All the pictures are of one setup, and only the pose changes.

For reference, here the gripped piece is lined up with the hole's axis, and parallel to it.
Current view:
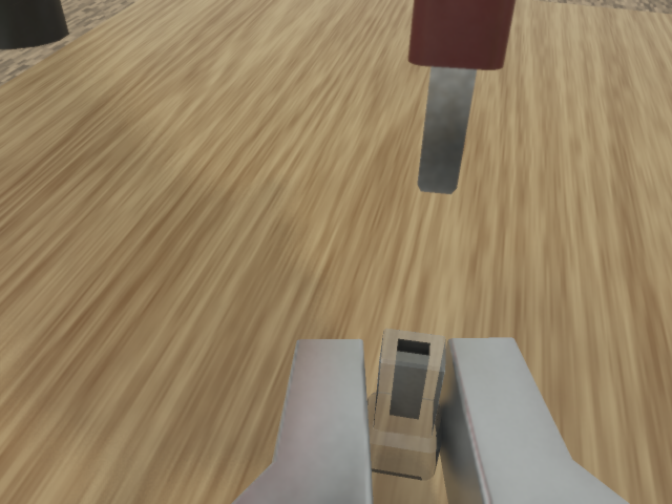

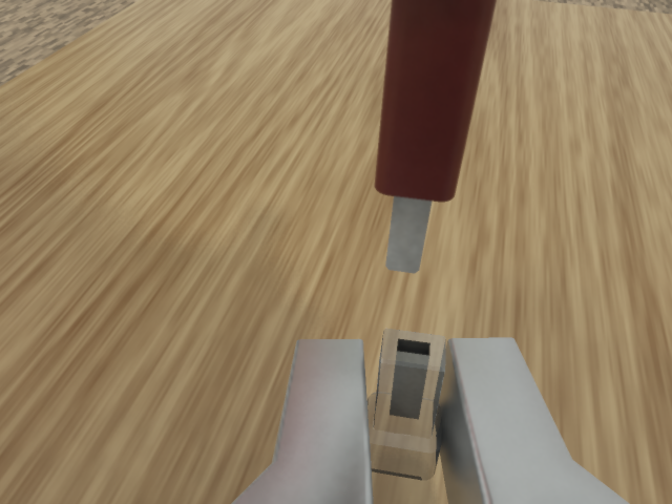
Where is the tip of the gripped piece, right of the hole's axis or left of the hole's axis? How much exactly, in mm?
left, 2.6 mm

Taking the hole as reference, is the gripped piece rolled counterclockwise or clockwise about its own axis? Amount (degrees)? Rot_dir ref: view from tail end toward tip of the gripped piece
0.0°

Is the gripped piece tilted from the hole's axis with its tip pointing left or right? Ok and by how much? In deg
left, 1.9°

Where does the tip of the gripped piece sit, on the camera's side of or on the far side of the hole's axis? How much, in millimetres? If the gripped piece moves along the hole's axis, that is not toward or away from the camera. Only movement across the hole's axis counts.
far side, 1.7 mm
